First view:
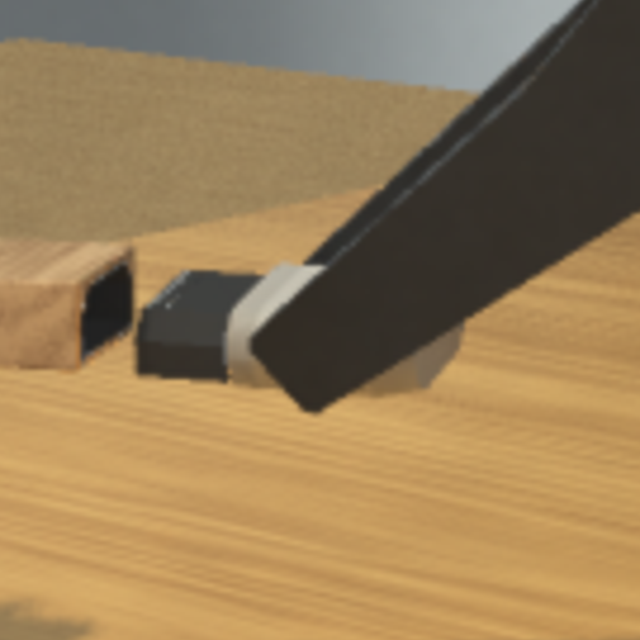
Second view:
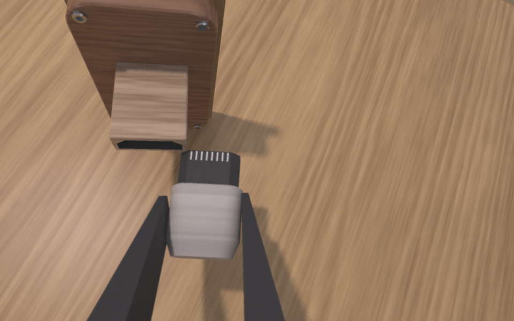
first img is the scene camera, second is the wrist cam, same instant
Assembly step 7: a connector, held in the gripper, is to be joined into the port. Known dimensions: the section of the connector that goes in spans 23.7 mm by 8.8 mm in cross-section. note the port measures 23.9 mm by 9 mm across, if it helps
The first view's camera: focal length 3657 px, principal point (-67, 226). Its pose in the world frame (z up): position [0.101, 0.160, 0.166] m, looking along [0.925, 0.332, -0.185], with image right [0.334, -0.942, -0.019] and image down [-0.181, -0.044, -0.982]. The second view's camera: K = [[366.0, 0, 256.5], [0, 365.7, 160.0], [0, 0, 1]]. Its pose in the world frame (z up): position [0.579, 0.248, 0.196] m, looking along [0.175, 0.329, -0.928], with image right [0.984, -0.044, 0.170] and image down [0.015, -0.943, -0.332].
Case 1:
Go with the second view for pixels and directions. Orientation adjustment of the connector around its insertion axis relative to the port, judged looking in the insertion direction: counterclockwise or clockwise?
clockwise
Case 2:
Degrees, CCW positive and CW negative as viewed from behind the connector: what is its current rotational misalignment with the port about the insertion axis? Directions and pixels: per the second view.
8°
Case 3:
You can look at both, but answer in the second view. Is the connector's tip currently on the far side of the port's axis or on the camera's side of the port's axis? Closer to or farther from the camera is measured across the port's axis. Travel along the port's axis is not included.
far side
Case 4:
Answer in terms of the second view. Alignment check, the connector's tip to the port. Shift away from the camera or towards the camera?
towards
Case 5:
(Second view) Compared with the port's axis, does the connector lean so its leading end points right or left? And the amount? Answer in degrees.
5 degrees right
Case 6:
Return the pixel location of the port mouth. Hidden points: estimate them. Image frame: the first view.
(107, 307)
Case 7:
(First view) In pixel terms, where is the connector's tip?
(163, 317)
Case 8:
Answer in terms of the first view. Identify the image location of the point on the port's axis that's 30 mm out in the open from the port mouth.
(324, 318)
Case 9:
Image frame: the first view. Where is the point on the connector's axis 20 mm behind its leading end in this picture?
(298, 327)
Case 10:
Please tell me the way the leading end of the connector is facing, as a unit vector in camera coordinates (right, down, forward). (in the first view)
[-0.91, -0.06, 0.42]
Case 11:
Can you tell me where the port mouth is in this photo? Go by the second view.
(150, 145)
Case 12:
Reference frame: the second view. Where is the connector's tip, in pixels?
(211, 154)
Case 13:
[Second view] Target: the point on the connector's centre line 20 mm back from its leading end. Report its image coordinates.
(206, 203)
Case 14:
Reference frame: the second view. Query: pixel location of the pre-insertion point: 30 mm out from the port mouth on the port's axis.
(145, 224)
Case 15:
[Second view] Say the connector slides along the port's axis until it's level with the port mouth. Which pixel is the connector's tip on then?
(211, 152)
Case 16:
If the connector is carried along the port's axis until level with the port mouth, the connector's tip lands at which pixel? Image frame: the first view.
(155, 317)
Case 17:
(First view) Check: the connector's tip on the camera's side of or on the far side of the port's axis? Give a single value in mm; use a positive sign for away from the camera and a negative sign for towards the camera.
24.0
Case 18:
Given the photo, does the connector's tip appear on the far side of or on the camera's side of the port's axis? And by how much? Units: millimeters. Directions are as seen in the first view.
24.0 mm to the far side
